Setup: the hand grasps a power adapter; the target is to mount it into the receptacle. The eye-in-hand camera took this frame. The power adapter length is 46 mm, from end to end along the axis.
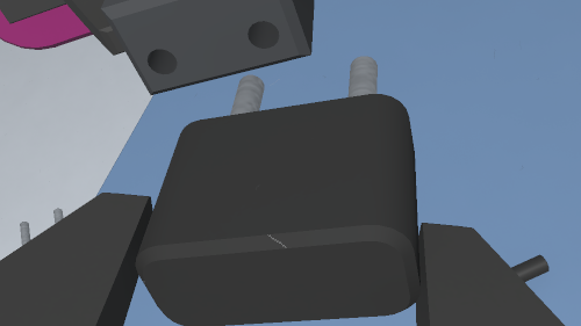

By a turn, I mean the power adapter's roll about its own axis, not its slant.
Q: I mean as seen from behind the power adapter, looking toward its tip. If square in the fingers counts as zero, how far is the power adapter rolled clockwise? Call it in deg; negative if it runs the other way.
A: -15.9

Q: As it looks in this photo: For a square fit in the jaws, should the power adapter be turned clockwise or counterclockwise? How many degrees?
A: 15.9° clockwise

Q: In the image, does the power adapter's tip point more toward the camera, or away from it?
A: away

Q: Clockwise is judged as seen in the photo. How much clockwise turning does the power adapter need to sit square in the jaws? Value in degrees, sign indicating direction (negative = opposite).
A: 15.9
